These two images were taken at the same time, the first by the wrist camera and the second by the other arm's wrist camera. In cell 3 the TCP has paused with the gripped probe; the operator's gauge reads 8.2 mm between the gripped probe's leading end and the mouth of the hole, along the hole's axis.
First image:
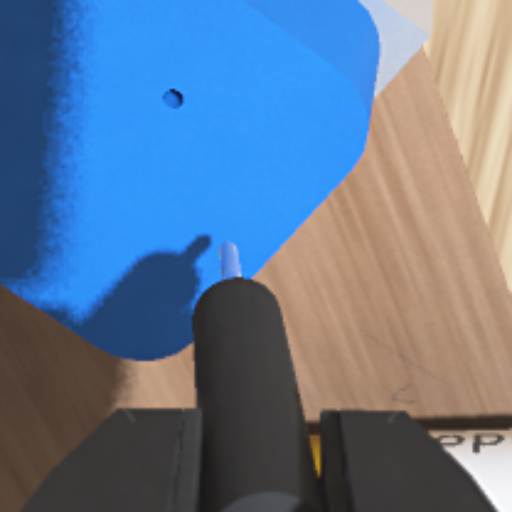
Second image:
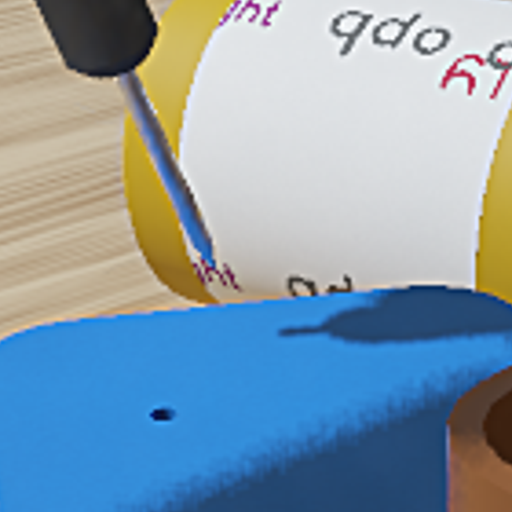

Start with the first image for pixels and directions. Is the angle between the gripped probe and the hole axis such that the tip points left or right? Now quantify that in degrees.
left, 7°

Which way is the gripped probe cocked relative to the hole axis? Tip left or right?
left

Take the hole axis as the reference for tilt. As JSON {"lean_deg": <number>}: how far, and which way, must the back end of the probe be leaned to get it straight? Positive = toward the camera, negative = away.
{"lean_deg": -18}

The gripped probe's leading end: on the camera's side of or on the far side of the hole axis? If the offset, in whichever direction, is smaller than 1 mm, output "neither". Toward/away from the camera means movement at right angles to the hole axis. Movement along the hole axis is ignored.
far side

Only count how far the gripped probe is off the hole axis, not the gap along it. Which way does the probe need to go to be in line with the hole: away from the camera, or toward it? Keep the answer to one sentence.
It needs to go toward the camera.
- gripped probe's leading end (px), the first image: (226, 241)
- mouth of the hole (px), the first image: (173, 99)
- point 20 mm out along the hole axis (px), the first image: (138, 176)
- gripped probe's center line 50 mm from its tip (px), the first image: (250, 419)
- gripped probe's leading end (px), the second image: (214, 268)
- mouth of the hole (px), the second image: (164, 414)
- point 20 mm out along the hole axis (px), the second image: (150, 232)
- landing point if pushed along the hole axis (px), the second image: (218, 337)
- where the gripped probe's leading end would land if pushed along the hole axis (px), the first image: (237, 208)

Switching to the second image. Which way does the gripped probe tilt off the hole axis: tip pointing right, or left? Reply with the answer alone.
right

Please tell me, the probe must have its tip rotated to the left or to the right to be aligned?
To the left.

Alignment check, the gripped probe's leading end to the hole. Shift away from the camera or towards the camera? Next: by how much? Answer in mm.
towards, 17.2 mm

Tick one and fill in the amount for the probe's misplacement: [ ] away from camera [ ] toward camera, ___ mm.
Away from camera, 17.2 mm
